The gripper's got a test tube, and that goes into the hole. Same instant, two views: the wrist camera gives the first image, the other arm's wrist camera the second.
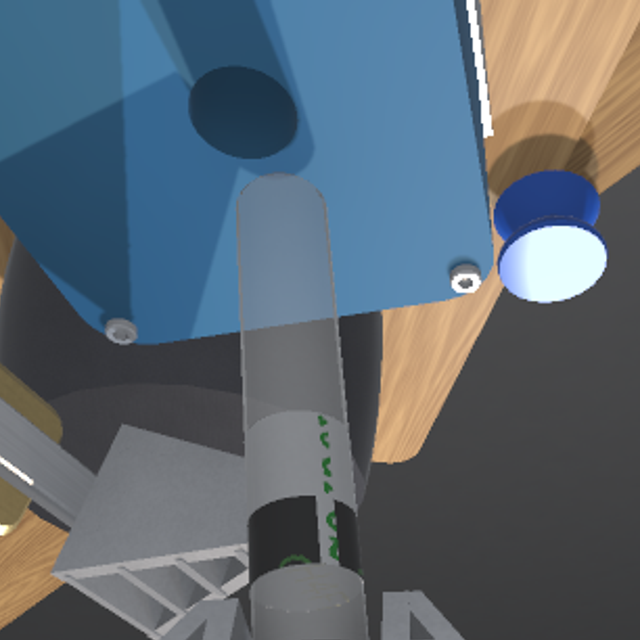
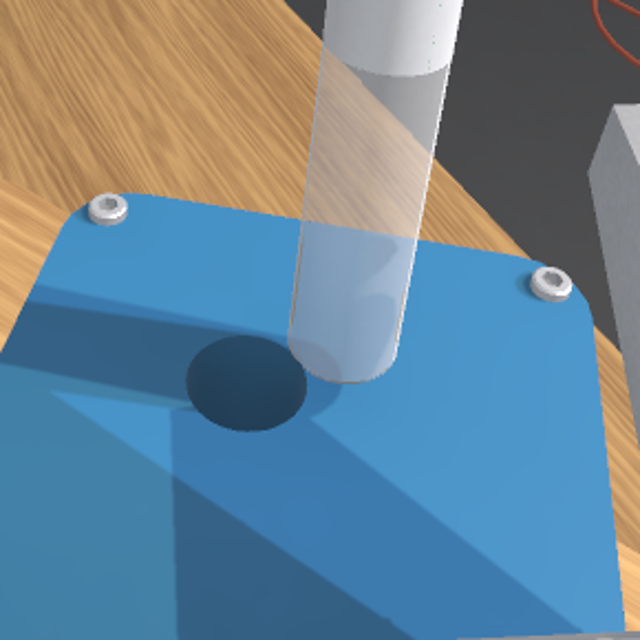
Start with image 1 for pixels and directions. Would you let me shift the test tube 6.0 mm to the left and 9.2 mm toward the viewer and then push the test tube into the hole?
No. Swing the test tube's rear end 4 deg to the left and 2 deg away from the viewer, pivoting on its leading end. Then make that move, and guide it straight in.
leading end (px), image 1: (281, 205)
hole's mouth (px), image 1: (243, 115)
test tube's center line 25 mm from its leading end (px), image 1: (290, 339)
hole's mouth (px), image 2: (246, 381)
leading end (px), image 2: (341, 348)
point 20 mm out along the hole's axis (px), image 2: (257, 263)
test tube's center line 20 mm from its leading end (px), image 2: (361, 214)
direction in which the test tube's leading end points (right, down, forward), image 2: [-0.08, 0.86, 0.50]
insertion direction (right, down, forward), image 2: [-0.07, 0.82, 0.57]
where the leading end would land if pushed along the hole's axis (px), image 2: (335, 384)
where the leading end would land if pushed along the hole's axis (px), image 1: (282, 173)

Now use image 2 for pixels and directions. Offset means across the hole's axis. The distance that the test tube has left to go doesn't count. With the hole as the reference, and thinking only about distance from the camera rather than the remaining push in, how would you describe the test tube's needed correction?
Closer to the camera

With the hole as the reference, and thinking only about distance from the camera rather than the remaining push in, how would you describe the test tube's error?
Further from the camera than the target
